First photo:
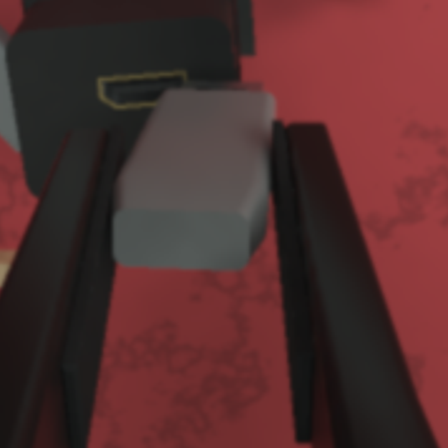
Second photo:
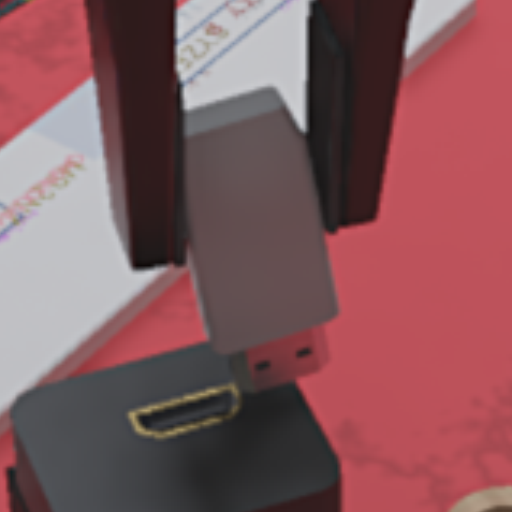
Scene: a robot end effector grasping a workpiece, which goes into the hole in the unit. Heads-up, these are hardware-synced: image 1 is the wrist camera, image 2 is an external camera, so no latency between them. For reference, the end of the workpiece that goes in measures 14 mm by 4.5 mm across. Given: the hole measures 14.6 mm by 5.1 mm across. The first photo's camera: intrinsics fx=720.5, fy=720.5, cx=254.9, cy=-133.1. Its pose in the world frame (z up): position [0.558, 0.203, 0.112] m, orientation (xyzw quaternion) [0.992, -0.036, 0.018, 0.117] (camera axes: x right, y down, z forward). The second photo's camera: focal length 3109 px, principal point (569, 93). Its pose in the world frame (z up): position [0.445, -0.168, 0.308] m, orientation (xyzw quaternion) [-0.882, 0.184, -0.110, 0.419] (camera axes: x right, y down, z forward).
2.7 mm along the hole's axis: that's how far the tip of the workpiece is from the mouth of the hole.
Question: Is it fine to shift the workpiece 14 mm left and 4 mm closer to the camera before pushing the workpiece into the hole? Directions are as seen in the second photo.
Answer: Not yet. Swing the workpiece's tail end 8.7° right and 8.1° closer to the camera, pivoting on its tip. Roll it 3.7° counterclockwise, as seen from its tail end. Then make that move, and guide it straight in.

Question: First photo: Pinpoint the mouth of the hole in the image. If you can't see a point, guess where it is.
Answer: (143, 90)

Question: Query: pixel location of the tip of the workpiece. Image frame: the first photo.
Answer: (224, 93)

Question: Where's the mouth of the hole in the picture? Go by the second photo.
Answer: (188, 413)

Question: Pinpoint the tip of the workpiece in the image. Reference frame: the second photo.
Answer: (284, 374)

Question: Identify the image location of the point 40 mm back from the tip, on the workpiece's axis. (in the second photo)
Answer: (233, 139)

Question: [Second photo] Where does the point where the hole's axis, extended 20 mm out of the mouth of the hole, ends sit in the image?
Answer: (183, 309)

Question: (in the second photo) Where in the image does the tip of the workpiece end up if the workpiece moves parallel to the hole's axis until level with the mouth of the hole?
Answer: (284, 388)

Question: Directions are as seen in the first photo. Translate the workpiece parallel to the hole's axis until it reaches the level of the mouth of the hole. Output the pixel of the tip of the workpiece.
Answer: (224, 85)

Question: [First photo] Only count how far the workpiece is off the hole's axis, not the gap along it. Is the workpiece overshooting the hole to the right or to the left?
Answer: right

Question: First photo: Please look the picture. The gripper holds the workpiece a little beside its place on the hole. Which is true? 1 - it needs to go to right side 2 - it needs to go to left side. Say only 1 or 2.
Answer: 2
